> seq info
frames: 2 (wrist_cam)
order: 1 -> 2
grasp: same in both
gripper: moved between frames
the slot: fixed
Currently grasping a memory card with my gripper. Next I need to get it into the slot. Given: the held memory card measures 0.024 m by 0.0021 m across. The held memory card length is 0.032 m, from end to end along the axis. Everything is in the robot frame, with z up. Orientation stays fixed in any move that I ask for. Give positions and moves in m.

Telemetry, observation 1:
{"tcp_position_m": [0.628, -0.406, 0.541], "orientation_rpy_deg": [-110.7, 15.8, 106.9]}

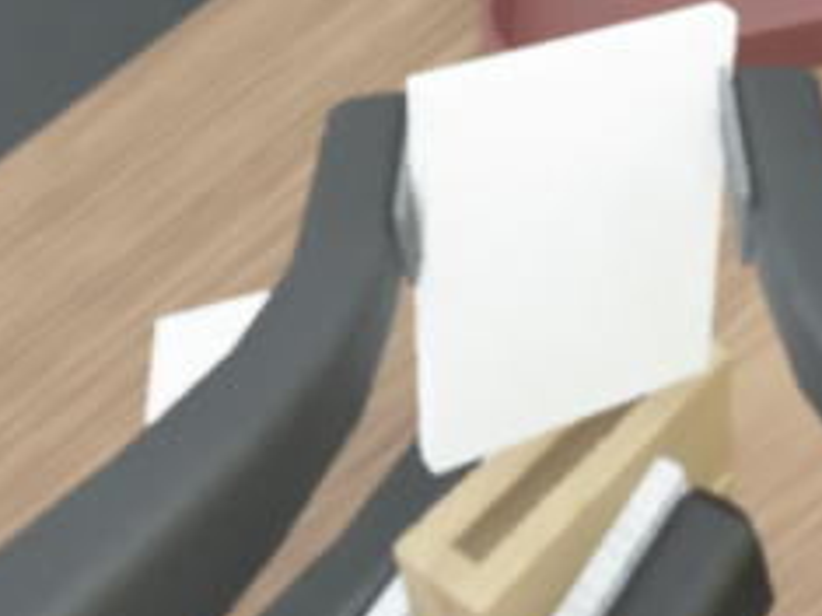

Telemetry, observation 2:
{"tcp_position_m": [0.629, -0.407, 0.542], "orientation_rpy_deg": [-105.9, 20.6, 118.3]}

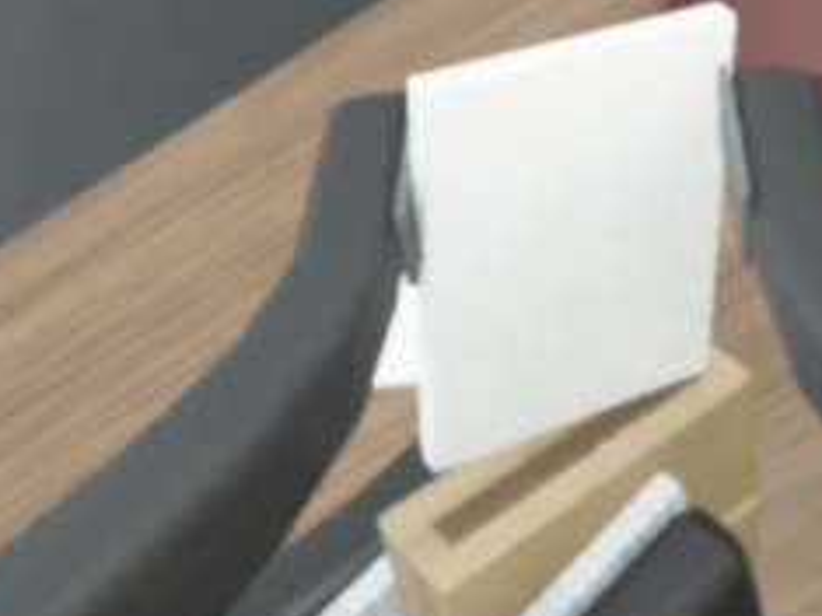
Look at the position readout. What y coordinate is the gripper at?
-0.407
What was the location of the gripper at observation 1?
[0.628, -0.406, 0.541]
